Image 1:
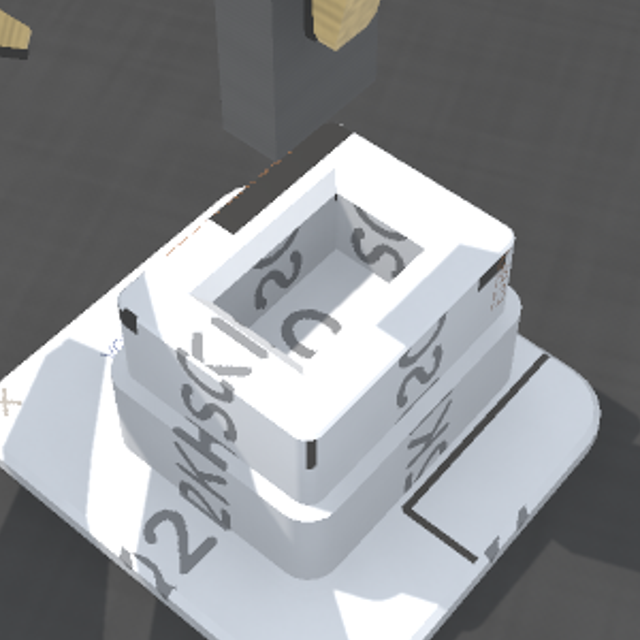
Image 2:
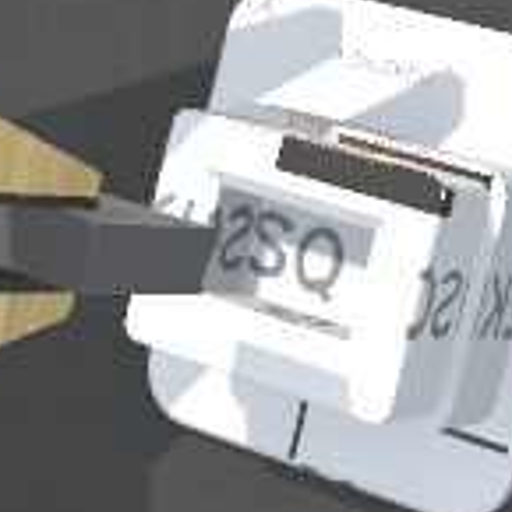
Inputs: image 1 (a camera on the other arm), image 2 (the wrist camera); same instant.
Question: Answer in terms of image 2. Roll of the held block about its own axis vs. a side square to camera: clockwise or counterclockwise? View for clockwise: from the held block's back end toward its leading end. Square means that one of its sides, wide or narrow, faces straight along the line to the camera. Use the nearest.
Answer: Clockwise
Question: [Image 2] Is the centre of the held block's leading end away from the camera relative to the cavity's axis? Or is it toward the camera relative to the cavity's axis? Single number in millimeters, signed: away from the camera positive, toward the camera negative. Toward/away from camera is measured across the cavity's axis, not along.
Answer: 1
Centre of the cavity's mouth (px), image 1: [320, 265]
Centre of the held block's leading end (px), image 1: [300, 104]
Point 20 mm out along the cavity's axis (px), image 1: [320, 143]
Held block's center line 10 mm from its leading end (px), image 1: [299, 31]
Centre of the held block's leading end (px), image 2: [149, 242]
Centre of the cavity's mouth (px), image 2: [275, 261]
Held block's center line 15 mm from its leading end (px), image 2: [66, 239]
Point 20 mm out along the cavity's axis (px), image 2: [183, 260]
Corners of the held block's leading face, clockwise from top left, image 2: [100, 192], [216, 228], [201, 293], [85, 255]
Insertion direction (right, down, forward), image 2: [0.37, 0.00, 0.93]
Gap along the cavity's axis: 26 mm
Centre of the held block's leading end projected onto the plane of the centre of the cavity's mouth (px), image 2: [270, 246]
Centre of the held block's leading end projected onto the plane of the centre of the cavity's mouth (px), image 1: [302, 264]
